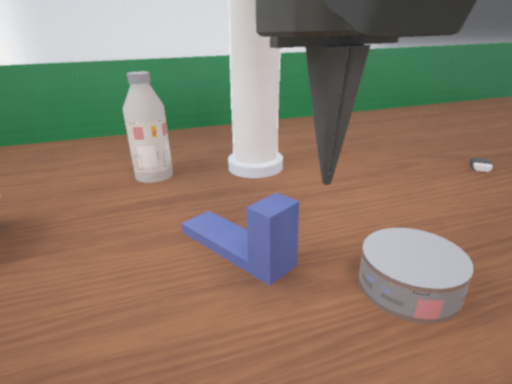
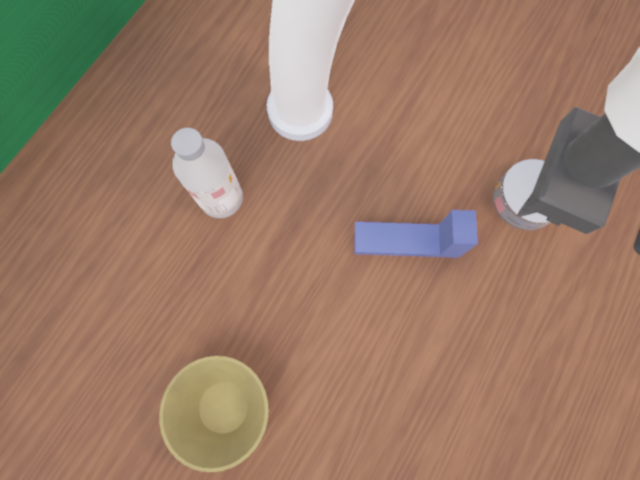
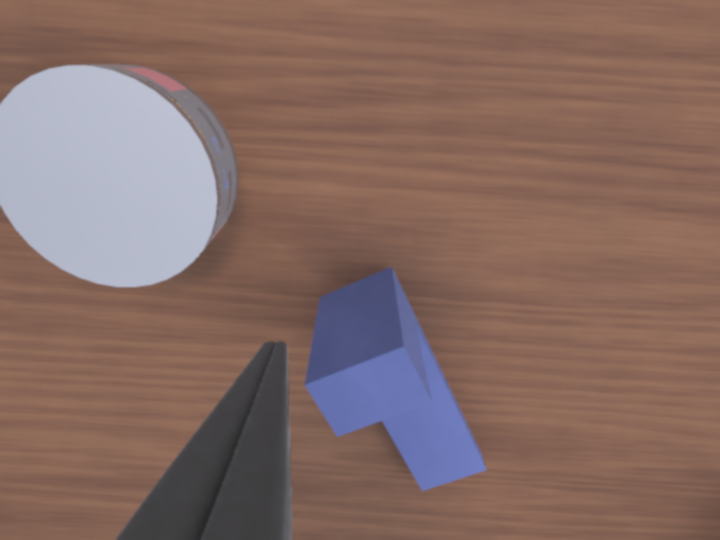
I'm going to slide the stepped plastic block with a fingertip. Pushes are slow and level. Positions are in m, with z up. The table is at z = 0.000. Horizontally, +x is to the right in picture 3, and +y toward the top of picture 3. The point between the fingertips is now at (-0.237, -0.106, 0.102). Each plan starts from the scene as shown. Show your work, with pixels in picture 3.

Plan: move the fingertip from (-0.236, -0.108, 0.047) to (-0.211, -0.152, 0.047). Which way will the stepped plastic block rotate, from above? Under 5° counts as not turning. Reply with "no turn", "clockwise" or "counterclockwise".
Center of mass: (390, 372)
Path: (303, 271) to (368, 366)
The line of the push goes through the center of mass.
That leaves almost no lever to turn it.
Answer: no turn

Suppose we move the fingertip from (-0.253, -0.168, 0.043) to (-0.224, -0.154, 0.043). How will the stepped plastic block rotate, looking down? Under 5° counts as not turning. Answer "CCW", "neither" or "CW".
Center of mass: (390, 372)
Path: (272, 389) to (338, 363)
Looking along the push, its line passes 0.027 m left of the center of mass.
Pushing on the left turns it clockwise.
Answer: CW

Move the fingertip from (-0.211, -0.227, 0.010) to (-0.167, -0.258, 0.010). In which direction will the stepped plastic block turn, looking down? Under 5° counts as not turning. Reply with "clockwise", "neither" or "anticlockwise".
Center of mass: (390, 372)
Path: (366, 437) to (441, 478)
Looking along the push, its line passes 0.051 m right of the center of mass.
Pushing on the right turns it counterclockwise.
Answer: anticlockwise

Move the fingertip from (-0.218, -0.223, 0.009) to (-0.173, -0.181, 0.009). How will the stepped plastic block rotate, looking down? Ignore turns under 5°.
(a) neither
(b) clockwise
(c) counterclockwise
Center of mass: (390, 372)
Path: (354, 432) to (440, 369)
Looking along the push, its line passes 0.025 m right of the center of mass.
Pushing on the right turns it counterclockwise.
Answer: c
